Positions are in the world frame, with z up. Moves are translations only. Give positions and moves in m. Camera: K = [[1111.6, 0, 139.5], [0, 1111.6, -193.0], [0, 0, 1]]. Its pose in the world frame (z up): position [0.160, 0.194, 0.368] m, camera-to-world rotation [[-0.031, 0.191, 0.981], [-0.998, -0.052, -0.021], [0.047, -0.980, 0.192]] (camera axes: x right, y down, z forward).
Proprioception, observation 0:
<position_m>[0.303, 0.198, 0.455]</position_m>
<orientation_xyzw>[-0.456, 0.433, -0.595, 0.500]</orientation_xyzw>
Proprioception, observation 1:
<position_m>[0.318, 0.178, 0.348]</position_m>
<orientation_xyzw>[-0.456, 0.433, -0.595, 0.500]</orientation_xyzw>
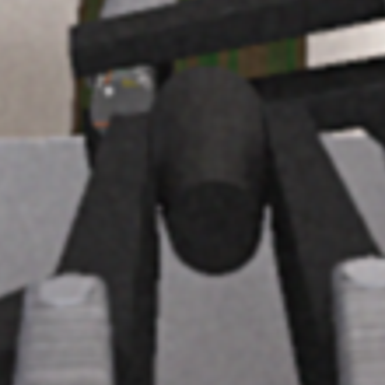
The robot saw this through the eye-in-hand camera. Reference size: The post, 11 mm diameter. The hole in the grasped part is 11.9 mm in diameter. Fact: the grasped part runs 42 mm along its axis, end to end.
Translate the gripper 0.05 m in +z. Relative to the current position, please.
[0.000, 0.000, 0.050]
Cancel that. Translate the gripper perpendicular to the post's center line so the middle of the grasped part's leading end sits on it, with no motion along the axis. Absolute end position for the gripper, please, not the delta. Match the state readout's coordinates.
[0.319, 0.192, 0.345]
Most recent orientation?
[-0.456, 0.433, -0.595, 0.500]
